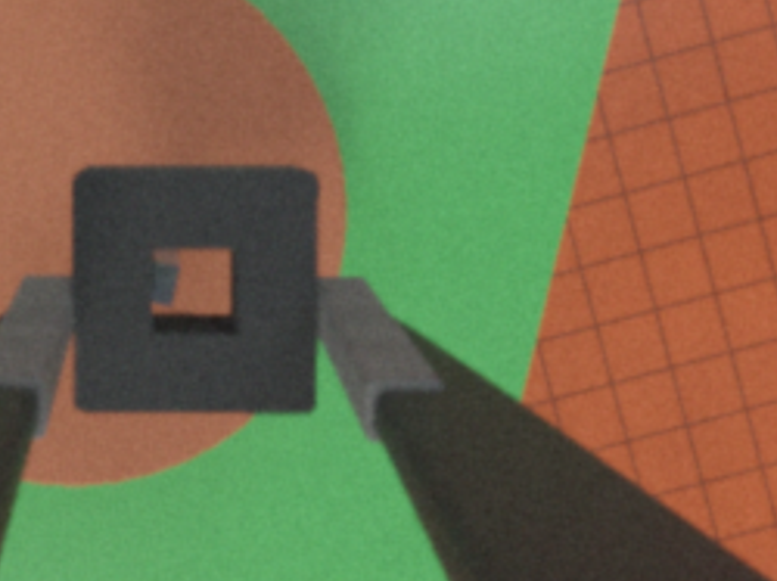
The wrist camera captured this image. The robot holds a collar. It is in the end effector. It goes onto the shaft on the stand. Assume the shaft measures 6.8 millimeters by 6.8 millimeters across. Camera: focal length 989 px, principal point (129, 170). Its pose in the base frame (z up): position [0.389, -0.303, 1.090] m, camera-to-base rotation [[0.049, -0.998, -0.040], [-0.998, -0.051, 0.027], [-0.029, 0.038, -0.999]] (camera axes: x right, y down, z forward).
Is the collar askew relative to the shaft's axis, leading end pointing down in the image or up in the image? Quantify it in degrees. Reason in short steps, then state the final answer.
Leading end at (191, 275)
10 mm back along its center line: (193, 285)
If it were straight, that would be at (193, 284)
The difference has a component of 0.9 px down in the image
At about 6.68 px/mm, that's 0.9 / 6.68 = 0.1 mm
Its rear end leans asin(0.1 / 10) = 1° that way, so its leading end points up in the image
Answer: up, 1 degree
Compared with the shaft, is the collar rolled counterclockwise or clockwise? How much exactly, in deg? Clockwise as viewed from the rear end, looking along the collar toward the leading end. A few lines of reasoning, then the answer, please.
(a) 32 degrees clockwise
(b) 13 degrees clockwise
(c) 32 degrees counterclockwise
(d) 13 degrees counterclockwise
Across its leading end, its midline runs from (81, 274) to (302, 275)
Matched to the shaft, that would run from (83, 250) to (299, 299)
So it's rolled about 13° counterclockwise
Answer: d
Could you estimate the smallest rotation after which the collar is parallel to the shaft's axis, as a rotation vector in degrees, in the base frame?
[0, 1, 0]
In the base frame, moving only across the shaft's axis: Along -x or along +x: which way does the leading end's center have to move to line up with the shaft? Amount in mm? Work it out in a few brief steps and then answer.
Move right ≈ -5.6 mm, along [0.05, -1.00, 0.00]
Move down in the image ≈ 1.8 mm, along [-1.00, -0.05, 0.00]
x: -5.6 × 0.05 + 1.8 × -1.0 = -2.1 mm
Answer: -x, 2.1 mm
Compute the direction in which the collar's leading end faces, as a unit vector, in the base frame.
[0.01, 0.00, -1.00]
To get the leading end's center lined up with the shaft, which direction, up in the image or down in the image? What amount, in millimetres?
down, 1.8 mm
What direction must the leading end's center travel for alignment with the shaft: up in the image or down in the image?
down
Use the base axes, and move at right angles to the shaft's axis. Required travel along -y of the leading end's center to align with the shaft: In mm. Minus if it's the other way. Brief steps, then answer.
Move right ≈ -5.6 mm, along [0.05, -1.00, 0.00]
Move down in the image ≈ 1.8 mm, along [-1.00, -0.05, 0.00]
y: -5.6 × -1.0 + 1.8 × -0.05 = 5.5 mm
Answer: -5.5
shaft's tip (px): (156, 282)
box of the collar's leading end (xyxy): [80, 164, 303, 385]
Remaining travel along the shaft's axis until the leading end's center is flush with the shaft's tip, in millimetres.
Unclear from nearly end-on: about 0 to 12 mm. A side view would help.
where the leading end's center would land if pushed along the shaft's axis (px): (190, 271)
